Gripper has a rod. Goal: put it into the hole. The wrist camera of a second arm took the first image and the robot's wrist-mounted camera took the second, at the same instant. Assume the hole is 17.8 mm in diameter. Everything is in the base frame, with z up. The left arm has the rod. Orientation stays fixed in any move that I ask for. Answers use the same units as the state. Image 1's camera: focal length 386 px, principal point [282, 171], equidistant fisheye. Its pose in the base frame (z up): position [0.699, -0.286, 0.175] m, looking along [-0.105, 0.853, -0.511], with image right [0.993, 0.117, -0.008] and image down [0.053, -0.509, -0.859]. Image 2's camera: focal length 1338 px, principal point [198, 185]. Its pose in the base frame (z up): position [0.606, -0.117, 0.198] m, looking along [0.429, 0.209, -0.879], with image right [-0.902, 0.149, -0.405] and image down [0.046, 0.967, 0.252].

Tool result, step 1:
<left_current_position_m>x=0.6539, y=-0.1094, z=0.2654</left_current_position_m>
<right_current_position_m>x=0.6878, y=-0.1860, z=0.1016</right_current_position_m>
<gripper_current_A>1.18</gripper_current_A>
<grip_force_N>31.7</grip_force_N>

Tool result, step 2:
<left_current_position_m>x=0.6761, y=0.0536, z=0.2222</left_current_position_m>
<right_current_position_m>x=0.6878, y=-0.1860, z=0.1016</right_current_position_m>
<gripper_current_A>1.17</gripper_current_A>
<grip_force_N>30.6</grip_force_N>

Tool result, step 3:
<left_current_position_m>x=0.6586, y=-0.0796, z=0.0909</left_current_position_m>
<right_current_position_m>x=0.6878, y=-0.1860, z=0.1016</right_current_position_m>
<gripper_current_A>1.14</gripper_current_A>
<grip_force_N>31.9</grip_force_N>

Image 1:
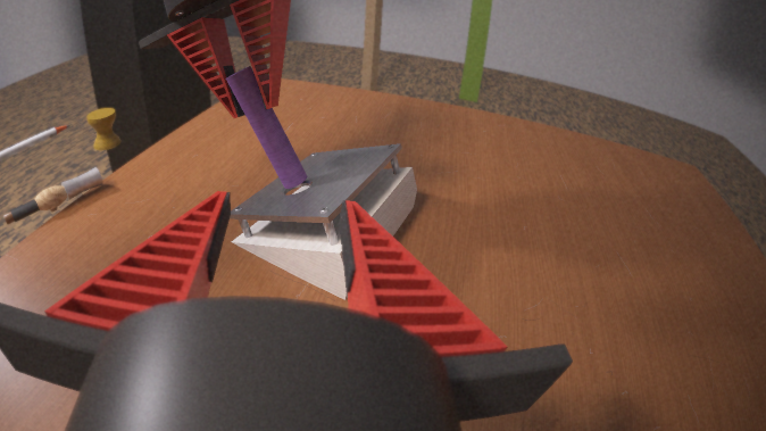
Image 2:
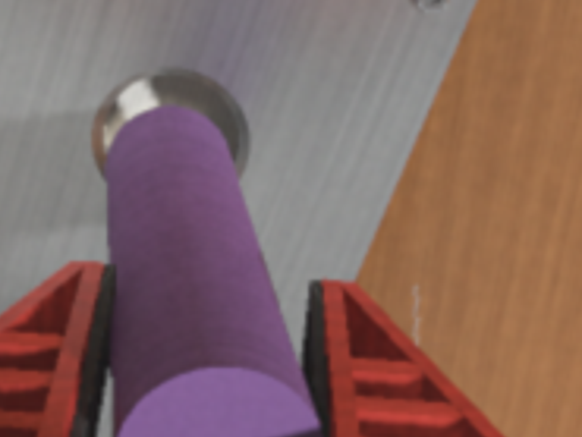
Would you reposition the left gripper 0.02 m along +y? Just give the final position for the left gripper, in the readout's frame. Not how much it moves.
x=0.6586, y=-0.0596, z=0.0909
